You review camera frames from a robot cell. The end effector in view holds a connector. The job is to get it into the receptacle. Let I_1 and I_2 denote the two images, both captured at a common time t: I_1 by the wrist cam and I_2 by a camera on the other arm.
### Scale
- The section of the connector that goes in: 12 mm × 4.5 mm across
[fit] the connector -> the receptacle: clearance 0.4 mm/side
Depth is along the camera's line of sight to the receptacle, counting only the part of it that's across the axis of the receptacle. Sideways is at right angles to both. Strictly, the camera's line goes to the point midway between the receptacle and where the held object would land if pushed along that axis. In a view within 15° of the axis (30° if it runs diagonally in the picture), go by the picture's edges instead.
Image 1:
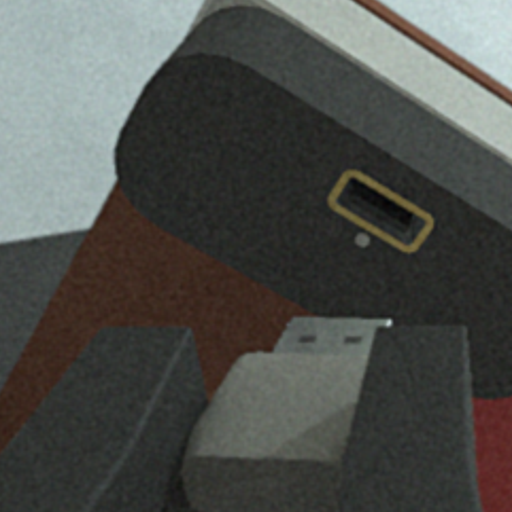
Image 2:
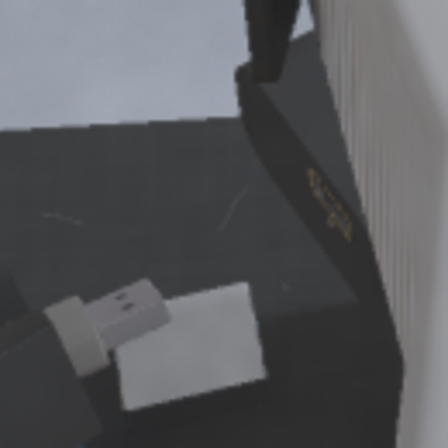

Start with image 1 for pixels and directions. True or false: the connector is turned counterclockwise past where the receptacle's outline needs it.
True

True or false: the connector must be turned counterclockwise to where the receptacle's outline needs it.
False

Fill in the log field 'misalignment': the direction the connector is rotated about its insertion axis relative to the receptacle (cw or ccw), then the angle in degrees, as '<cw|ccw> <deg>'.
ccw 35.6

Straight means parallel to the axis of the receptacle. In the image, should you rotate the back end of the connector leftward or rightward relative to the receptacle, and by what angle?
Rightward, 5.1°

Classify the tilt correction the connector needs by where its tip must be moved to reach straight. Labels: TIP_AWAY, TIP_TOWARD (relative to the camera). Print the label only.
TIP_TOWARD

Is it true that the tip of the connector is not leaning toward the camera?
Yes

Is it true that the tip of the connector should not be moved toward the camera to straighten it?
No
